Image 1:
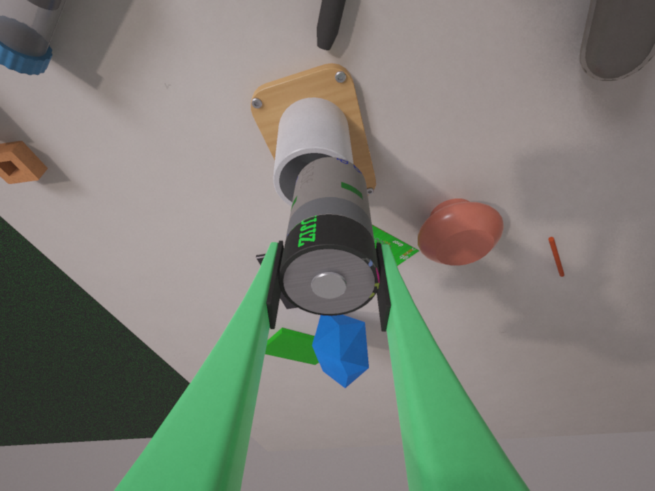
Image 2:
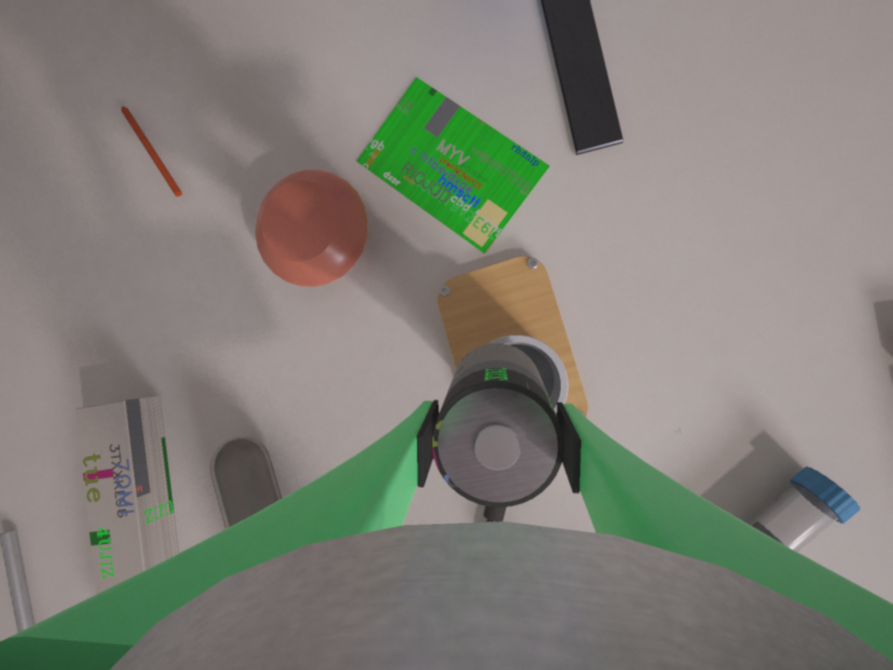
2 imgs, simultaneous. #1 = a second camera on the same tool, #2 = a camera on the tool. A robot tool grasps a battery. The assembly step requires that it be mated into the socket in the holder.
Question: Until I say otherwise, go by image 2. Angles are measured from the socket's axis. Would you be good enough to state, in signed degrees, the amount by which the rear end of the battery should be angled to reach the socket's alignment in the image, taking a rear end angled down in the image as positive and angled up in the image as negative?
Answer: -10°
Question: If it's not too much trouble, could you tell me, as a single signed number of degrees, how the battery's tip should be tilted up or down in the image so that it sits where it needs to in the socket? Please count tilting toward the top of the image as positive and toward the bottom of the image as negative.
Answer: -10°
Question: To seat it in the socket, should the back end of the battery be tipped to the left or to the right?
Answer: left
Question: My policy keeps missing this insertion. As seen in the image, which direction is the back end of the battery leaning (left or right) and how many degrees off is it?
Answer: Right, 3 degrees
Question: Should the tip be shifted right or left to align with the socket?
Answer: Right
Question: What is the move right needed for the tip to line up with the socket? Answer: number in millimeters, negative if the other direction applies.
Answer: +7.5
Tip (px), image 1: (330, 190)
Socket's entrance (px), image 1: (314, 182)
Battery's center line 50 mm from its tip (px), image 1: (329, 261)
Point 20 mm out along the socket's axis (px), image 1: (314, 212)
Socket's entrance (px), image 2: (516, 384)
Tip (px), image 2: (496, 386)
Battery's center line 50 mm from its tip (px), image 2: (496, 431)
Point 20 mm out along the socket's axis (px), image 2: (516, 388)
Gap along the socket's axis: 5.7 mm
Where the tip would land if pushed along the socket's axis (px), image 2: (497, 385)
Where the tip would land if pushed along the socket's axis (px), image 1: (330, 182)
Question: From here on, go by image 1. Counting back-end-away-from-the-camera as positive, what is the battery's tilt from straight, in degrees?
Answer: -10 degrees
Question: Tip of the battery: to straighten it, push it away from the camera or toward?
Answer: Toward
